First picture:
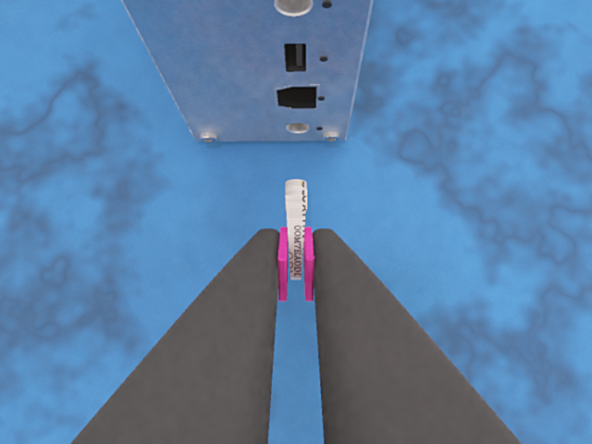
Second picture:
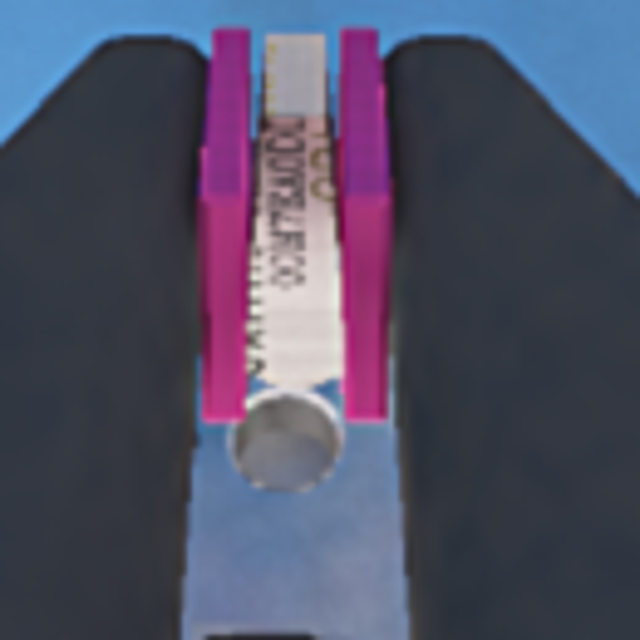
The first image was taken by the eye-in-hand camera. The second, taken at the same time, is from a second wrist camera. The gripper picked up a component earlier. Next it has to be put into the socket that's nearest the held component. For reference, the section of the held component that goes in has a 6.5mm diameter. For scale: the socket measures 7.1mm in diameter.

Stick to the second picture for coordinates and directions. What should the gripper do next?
Shift the component 0.6 mm to the left and 3.3 mm away from the viewer. Then push it straight in.
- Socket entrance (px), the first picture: (298, 128)
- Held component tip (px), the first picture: (295, 182)
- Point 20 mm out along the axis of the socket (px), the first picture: (298, 188)
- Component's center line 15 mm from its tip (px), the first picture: (295, 231)
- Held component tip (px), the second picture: (295, 343)
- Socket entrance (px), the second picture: (285, 439)
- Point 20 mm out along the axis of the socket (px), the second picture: (284, 289)
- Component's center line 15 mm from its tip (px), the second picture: (295, 213)
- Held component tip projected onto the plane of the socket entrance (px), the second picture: (295, 484)
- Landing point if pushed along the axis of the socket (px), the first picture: (295, 123)
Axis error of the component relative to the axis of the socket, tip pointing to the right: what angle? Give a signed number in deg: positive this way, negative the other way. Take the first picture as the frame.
0
